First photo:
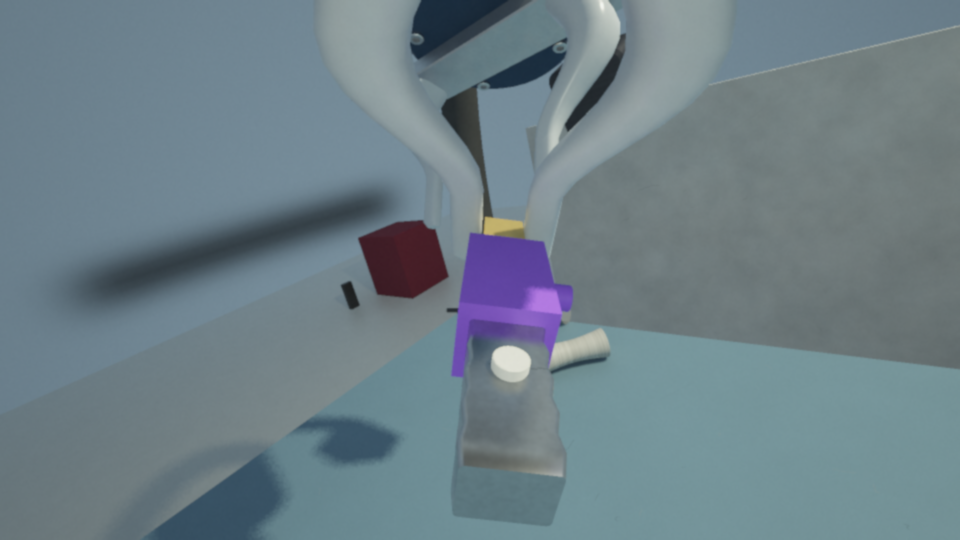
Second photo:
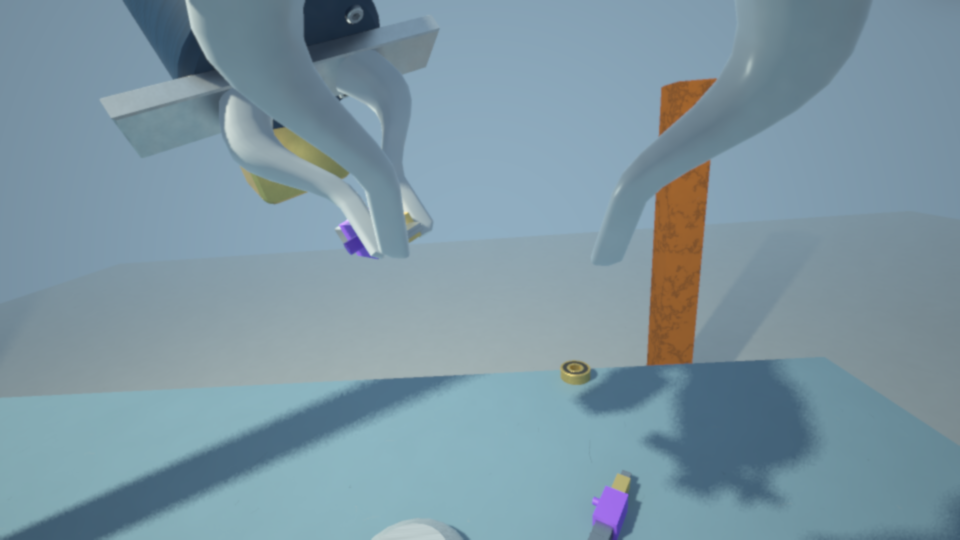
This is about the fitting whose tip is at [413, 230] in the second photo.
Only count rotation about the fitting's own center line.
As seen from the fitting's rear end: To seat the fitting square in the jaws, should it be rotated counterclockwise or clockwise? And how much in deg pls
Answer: counterclockwise, 5°
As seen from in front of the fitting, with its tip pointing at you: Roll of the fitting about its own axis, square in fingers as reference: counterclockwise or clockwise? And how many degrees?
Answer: counterclockwise, 5°
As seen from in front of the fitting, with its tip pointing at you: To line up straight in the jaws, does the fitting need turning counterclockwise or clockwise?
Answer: clockwise
